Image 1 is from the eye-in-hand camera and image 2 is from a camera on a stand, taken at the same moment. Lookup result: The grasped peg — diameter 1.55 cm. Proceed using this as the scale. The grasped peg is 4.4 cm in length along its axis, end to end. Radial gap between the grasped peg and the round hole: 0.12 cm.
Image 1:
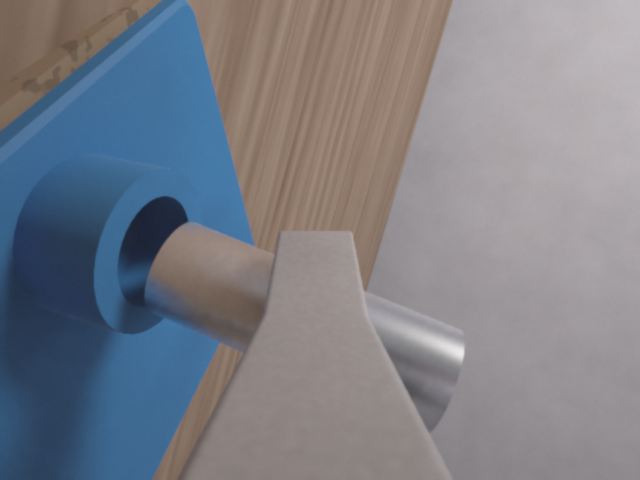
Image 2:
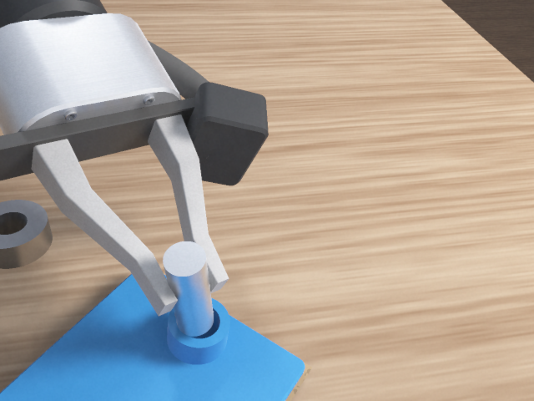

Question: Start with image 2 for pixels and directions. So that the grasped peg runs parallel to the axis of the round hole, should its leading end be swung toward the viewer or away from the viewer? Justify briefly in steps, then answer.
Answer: If it were straight, the grasped peg would be seen about 35° from end-on
It's seen about 30° from end-on
Its tail end leans 35 - 30 = 5° toward the viewer, so its leading end points away from the viewer
So: Toward
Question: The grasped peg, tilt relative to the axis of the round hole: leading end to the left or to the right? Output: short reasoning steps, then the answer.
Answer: Leading end at [195, 319]
30 mm back along its center line: [188, 280]
If it were straight, that would be at [200, 273]
The difference has a component of 11.1 px to the left
At about 2.64 px/mm, that's 11.1 / 2.64 = 4.2 mm
Its tail end leans asin(4.2 / 30) = 8° that way, so its leading end points to the right
So: Right
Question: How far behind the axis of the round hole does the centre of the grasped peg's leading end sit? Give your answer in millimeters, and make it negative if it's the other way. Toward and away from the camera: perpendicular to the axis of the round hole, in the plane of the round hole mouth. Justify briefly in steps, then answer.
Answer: Image 2: leading end at [195, 319], round hole at [199, 320]
Image 1: leading end at [175, 267], round hole at [157, 251]
Let g be the gap along the axis, d the offset away from image 2's camera, and s the offset to the right in image 2
s ≈ -1.7 mm
In image 2 it looks 0.3 mm out along the axis: 0.57 g + 0.82 d + 0.01 s = 0.3
In image 1 it looks 3.3 mm out along the axis: 0.84 g - 0.54 d - 0.01 s = 3.3
Solving: g = 2.9 mm, d = -1.6 mm
So: -1.6
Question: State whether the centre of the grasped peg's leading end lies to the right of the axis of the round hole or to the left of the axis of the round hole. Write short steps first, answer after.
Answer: Leading end at [195, 319], round hole at [199, 320]
Gap along the axis ≈ 2.8 mm
Pushed straight in, it lands at [194, 323]
Its miss has a component of 4.1 px to the left
Scale that way ≈ 2.38 px/mm
Offset = 4.1 / 2.38 = 1.7 mm
So: Left
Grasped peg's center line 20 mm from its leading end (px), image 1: [290, 315]
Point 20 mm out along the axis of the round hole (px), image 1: [275, 282]
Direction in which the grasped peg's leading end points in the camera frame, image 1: [-0.92, -0.36, 0.13]
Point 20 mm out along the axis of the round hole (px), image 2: [202, 291]
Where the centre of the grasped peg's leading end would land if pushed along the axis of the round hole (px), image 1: [160, 263]
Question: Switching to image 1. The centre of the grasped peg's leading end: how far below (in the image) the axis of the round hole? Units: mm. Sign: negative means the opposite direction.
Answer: 1.7
